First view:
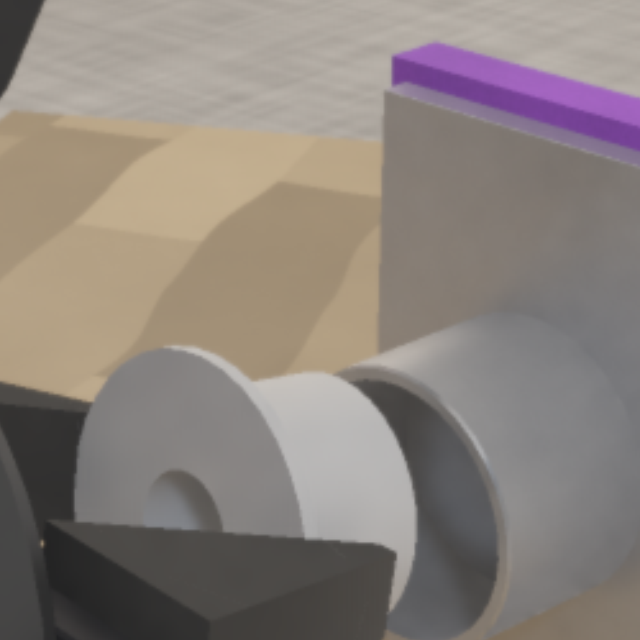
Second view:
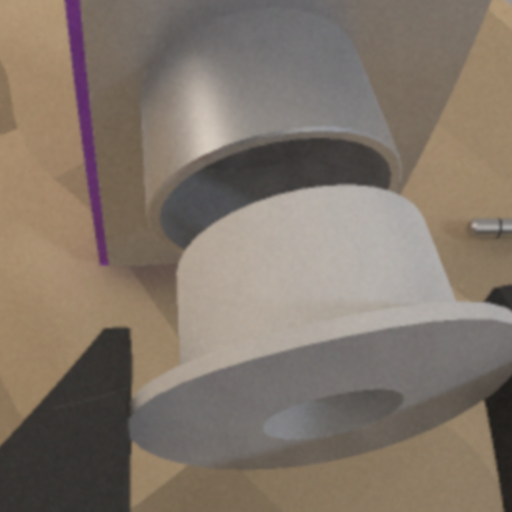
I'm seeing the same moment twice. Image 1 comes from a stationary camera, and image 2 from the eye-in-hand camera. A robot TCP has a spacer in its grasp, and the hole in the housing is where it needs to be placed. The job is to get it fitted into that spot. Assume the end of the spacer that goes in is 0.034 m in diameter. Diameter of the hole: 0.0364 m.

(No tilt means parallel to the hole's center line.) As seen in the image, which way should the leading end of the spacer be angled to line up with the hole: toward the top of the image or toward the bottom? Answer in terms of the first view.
top

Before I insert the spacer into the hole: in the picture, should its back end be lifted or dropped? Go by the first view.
Dropped

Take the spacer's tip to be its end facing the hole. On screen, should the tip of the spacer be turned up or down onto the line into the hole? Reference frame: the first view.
up

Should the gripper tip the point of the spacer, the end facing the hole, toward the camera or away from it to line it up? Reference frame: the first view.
Toward the camera

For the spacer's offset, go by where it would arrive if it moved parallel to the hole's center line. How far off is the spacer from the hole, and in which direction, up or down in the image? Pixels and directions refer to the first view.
5 mm up

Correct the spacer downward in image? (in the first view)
Yes

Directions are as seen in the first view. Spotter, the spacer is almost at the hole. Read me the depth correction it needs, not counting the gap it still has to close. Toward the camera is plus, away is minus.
-4 mm
